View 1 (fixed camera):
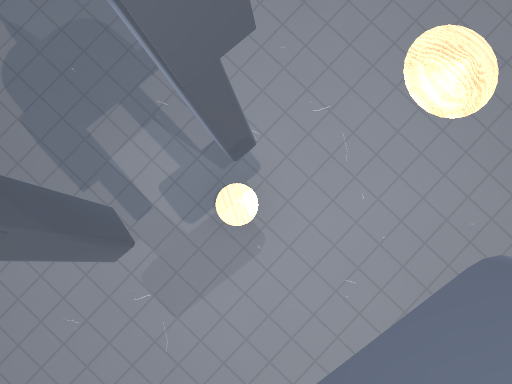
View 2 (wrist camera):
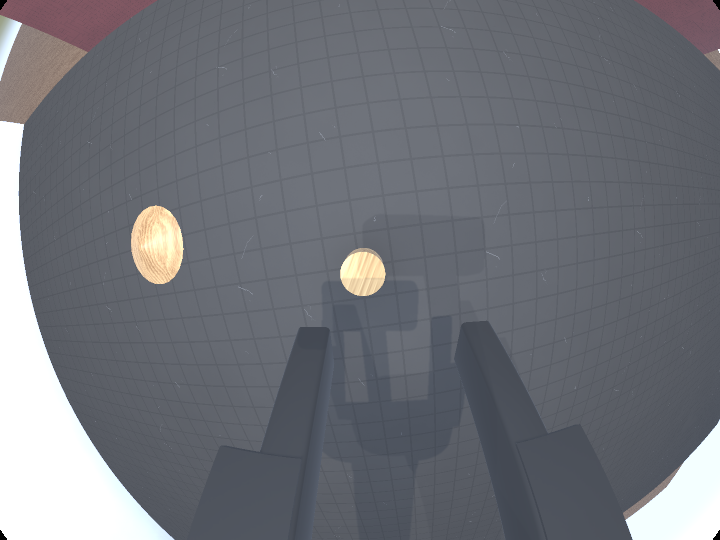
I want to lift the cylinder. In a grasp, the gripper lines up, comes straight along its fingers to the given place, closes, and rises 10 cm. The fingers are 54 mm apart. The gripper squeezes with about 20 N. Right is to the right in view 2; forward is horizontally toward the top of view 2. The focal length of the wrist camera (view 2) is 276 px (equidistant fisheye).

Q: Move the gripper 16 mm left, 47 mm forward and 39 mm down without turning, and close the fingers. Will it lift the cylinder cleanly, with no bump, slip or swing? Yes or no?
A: No
